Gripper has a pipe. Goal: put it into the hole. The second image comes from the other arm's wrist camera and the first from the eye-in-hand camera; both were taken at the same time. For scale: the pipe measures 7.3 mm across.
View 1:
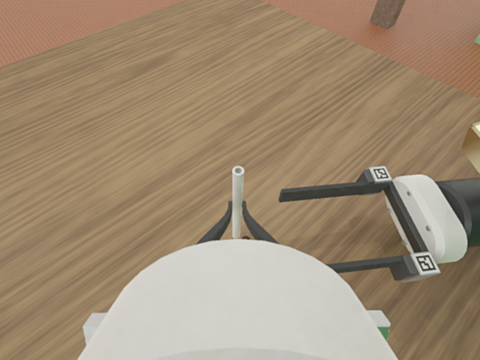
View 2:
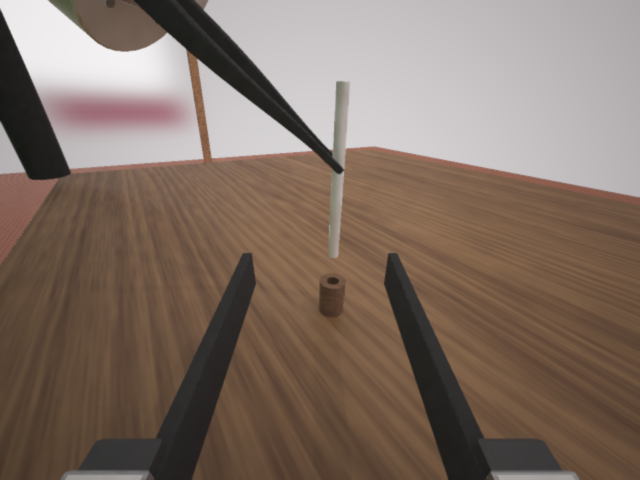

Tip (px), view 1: (236, 235)
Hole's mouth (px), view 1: (245, 239)
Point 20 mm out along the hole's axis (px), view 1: (245, 231)
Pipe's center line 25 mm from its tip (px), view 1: (236, 224)
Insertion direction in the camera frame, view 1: [0.02, 0.56, 0.83]
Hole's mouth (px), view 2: (332, 280)
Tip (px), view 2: (332, 255)
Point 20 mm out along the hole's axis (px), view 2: (334, 255)
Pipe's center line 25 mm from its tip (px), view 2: (334, 223)
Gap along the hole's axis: 15.0 mm
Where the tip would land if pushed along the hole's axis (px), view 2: (331, 273)
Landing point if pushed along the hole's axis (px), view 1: (236, 240)
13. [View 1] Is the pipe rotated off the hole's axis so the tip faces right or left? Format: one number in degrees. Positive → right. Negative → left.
-3
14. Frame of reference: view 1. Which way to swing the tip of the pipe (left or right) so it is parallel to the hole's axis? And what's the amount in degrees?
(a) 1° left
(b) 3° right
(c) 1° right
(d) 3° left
b
